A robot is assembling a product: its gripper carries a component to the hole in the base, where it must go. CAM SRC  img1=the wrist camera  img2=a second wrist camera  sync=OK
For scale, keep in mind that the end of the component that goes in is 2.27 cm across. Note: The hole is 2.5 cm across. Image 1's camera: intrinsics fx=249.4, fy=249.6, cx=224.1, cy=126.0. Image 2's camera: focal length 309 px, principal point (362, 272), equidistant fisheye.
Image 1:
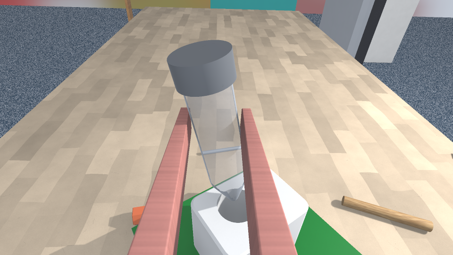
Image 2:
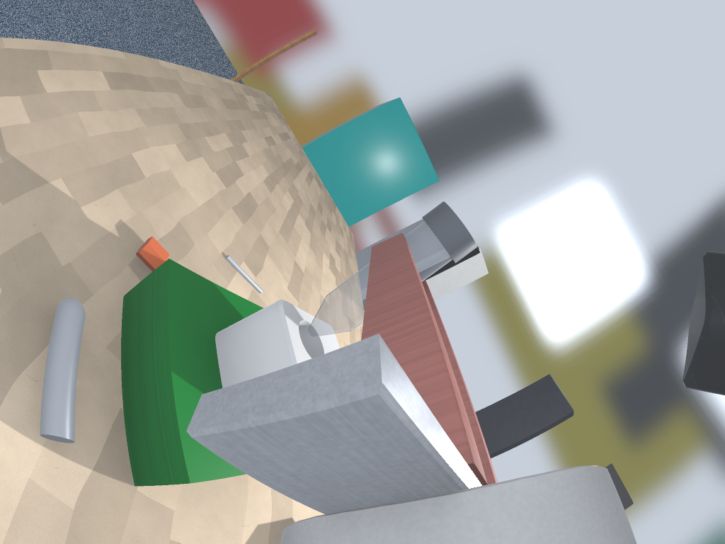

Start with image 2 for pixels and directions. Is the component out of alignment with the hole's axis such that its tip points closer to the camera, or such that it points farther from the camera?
farther

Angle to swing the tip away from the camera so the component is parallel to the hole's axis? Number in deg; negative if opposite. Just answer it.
-7

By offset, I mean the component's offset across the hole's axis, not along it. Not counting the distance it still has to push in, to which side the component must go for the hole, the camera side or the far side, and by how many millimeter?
To the camera side, 3 mm.

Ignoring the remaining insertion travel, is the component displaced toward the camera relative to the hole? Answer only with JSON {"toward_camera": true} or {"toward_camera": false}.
{"toward_camera": false}

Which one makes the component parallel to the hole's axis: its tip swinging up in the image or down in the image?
up

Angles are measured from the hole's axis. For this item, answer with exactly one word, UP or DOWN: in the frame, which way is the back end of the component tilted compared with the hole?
UP
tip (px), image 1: (233, 197)
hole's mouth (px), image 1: (236, 204)
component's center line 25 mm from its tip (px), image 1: (227, 170)
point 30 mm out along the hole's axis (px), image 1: (240, 171)
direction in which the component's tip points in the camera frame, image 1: [0.17, 0.79, 0.60]
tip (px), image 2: (311, 332)
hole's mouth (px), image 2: (312, 341)
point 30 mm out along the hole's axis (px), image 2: (361, 318)
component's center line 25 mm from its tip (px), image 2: (346, 307)
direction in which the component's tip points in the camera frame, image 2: [-0.77, 0.58, 0.25]
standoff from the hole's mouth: 0.001 m
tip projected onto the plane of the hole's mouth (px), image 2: (310, 333)
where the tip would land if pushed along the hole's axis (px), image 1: (233, 197)

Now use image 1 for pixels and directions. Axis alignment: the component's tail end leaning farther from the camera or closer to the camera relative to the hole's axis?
closer

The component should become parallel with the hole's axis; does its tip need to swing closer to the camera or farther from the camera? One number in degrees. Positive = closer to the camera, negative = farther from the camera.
2

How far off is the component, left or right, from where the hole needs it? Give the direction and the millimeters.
2 mm left

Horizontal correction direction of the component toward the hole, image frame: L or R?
R
